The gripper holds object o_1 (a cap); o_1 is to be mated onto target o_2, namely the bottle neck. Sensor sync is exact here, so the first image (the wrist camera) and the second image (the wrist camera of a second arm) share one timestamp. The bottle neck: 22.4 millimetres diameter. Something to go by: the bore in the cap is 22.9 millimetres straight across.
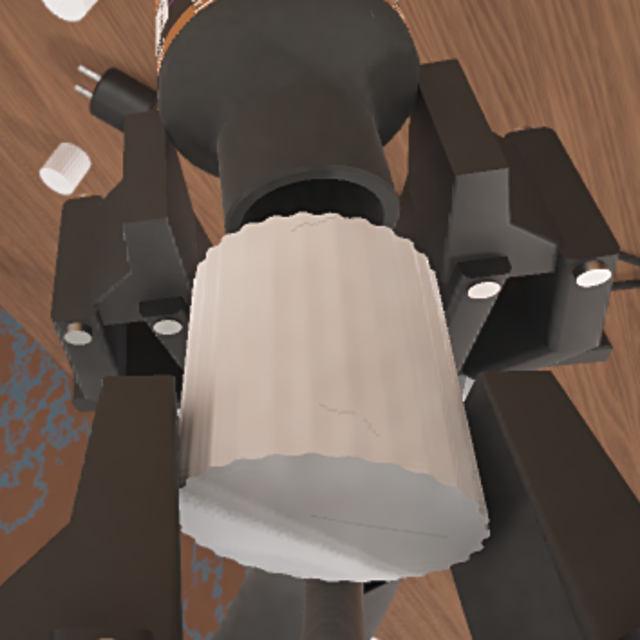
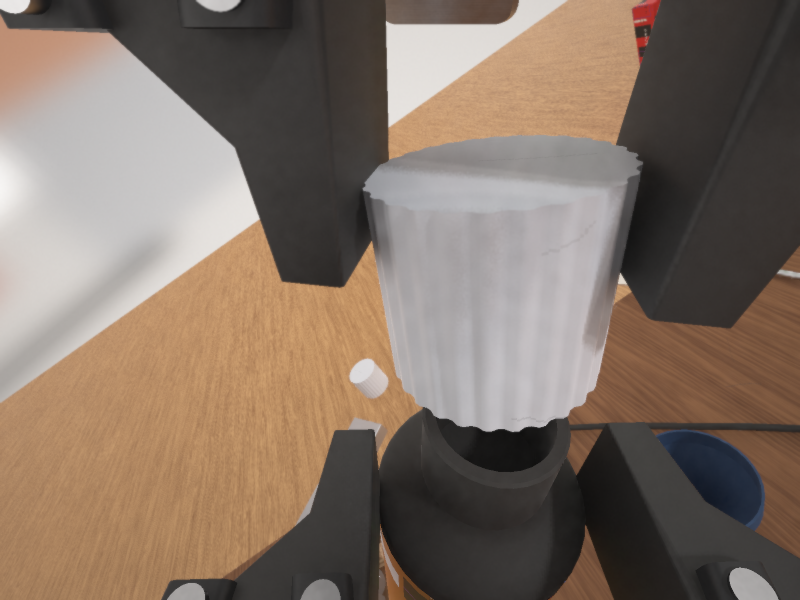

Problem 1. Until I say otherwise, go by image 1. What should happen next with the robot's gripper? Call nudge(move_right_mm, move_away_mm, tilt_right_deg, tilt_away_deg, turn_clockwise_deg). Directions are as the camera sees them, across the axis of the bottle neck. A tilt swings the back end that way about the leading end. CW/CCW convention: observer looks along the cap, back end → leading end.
nudge(1.6, 2.6, 6, 7, 0)
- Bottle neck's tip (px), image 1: (311, 224)
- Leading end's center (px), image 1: (311, 294)
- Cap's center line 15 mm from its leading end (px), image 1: (317, 415)
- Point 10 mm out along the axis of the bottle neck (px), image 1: (324, 291)
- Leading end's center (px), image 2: (490, 350)
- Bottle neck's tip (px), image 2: (494, 413)
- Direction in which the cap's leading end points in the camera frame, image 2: [0.13, 0.83, 0.54]
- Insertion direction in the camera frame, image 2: [0.02, 0.77, 0.64]
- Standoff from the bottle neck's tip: 11.6 mm
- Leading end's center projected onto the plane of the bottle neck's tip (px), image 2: (480, 400)
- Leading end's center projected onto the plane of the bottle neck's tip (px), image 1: (296, 215)
